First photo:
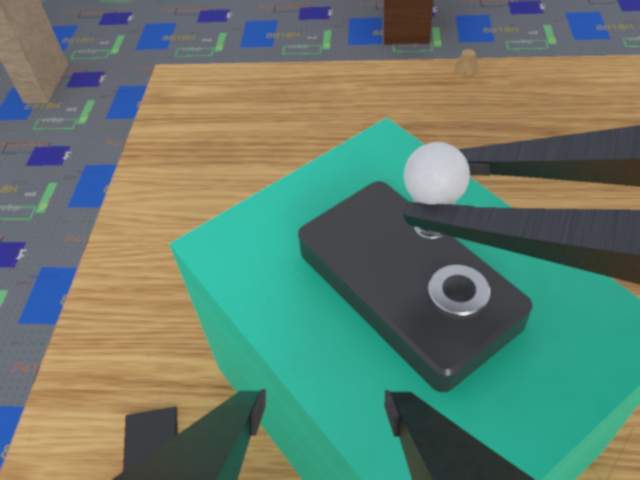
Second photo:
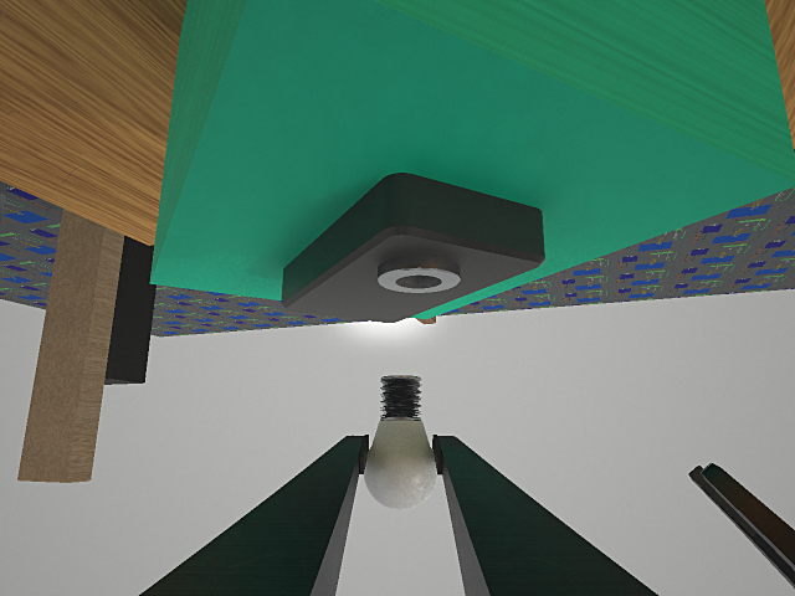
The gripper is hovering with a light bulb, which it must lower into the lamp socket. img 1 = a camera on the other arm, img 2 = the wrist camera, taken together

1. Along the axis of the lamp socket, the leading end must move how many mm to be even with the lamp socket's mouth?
23.9 mm
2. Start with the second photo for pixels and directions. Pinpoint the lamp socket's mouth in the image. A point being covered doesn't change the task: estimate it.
(418, 282)
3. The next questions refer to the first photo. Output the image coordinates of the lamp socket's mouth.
(459, 288)
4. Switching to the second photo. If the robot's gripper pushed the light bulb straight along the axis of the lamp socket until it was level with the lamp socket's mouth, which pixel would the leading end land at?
(401, 295)
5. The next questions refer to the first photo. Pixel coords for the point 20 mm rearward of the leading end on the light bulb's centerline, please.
(435, 186)
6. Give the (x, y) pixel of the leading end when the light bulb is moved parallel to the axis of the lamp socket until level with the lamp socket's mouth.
(426, 268)
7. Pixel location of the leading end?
(430, 226)
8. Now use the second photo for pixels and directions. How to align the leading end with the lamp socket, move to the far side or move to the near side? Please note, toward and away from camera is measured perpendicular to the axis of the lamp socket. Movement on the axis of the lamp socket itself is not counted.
Near side
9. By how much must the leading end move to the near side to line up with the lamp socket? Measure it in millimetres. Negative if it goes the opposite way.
+13.8
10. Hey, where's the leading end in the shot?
(401, 377)
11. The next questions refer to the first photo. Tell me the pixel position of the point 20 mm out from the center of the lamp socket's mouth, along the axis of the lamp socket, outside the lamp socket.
(465, 254)
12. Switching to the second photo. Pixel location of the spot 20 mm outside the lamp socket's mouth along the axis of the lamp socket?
(419, 356)
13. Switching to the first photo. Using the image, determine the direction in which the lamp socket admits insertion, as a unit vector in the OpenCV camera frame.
[0.06, 0.64, 0.77]
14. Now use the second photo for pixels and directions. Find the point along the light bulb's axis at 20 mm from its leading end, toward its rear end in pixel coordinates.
(400, 451)
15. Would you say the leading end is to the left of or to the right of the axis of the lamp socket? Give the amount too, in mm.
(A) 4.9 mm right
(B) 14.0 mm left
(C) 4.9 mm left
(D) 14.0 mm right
C
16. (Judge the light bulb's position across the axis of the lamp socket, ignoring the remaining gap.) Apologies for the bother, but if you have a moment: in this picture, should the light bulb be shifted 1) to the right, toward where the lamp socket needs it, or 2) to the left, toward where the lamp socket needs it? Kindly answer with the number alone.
1
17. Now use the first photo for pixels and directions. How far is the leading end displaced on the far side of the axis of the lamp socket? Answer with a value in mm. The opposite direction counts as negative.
+6.9
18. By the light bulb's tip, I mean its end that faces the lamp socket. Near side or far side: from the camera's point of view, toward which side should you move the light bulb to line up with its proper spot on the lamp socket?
Near side
